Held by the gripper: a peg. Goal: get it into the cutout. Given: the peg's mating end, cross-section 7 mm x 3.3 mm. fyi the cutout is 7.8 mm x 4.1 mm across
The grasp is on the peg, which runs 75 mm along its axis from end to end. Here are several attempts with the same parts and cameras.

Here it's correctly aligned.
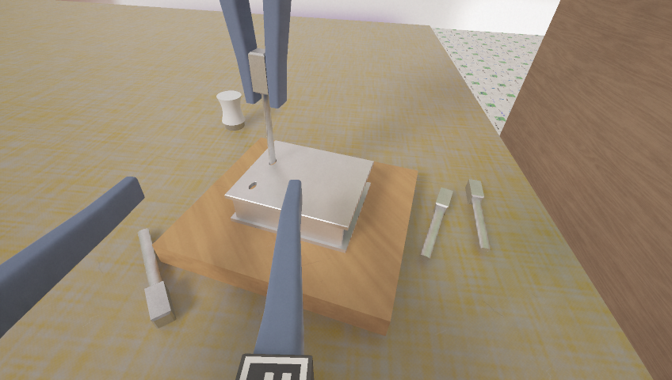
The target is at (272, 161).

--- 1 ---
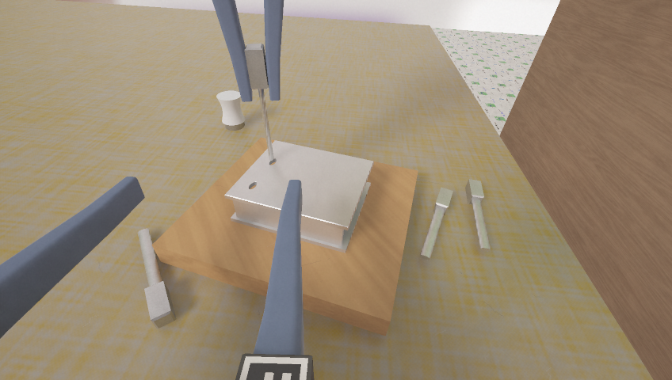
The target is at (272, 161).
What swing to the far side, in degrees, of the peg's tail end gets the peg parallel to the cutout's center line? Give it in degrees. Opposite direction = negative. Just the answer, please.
-1
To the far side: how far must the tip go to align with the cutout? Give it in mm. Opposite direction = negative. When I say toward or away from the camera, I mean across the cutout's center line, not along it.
-1.8

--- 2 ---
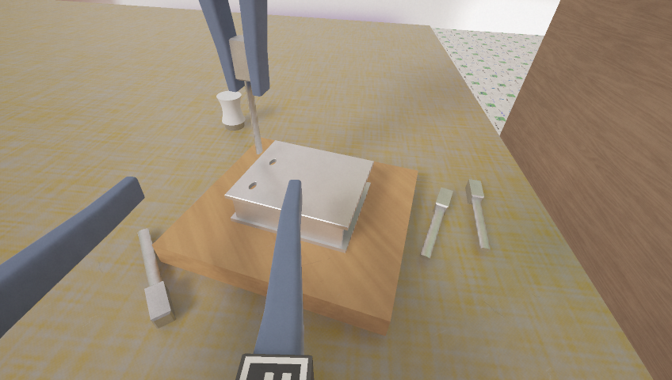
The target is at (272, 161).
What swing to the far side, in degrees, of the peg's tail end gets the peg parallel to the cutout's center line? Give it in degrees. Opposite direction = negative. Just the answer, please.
-2
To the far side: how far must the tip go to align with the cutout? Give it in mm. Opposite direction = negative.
-6.3

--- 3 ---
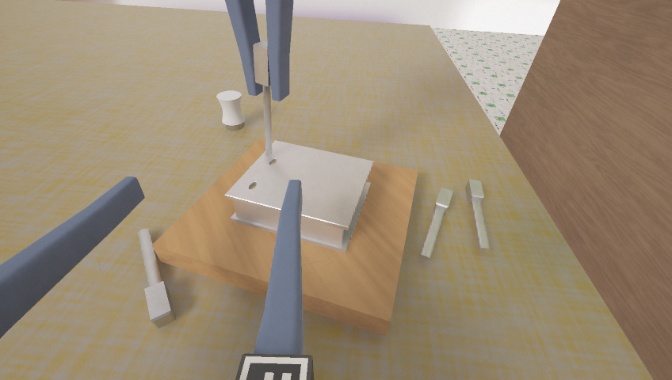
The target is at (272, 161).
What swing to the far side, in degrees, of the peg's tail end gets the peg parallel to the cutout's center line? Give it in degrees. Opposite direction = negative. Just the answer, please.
0
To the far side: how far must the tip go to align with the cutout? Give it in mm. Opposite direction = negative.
-7.0

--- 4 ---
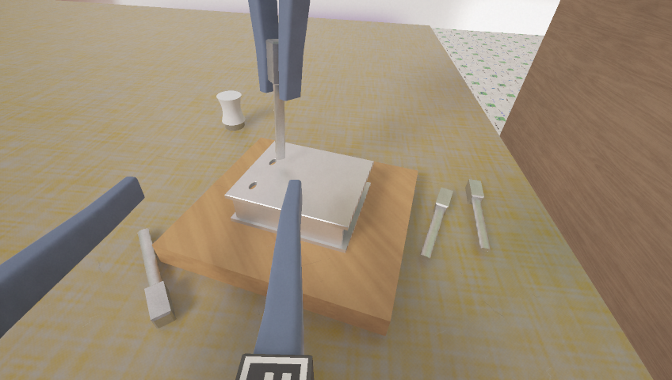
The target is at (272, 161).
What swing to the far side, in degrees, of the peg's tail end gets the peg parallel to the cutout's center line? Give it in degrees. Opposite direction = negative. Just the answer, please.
-5
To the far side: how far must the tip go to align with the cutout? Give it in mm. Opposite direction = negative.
4.5
